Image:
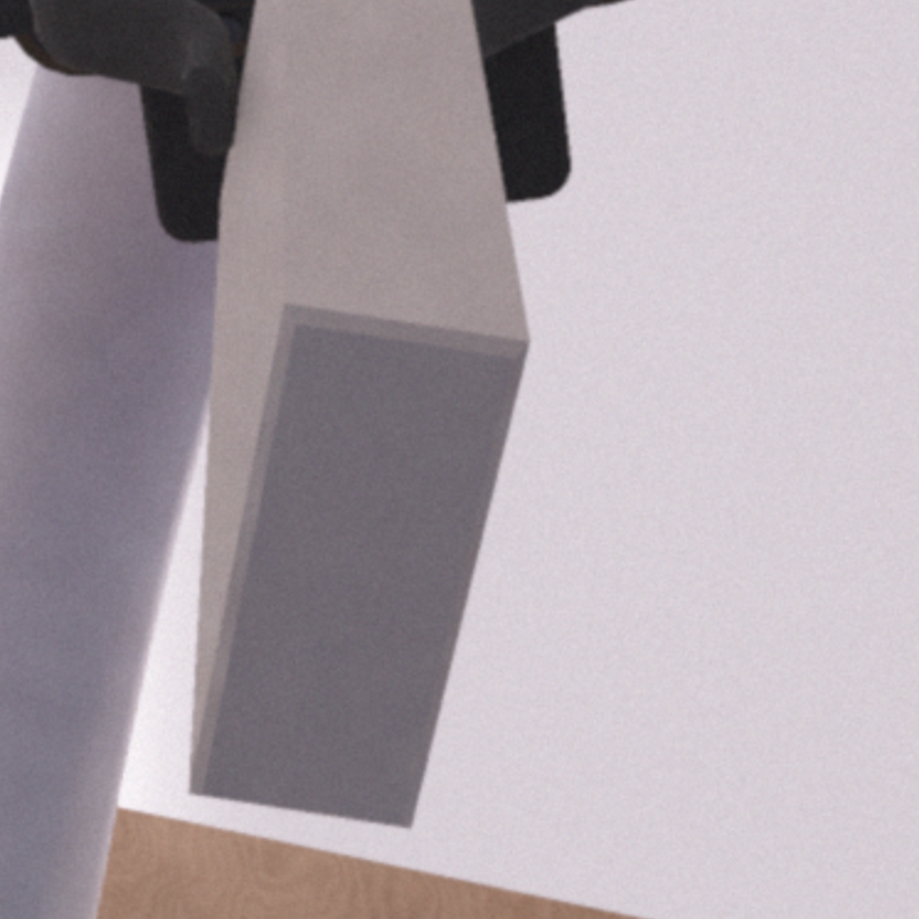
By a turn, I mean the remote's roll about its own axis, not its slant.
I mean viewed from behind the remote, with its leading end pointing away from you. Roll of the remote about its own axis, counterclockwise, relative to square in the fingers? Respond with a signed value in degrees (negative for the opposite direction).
18
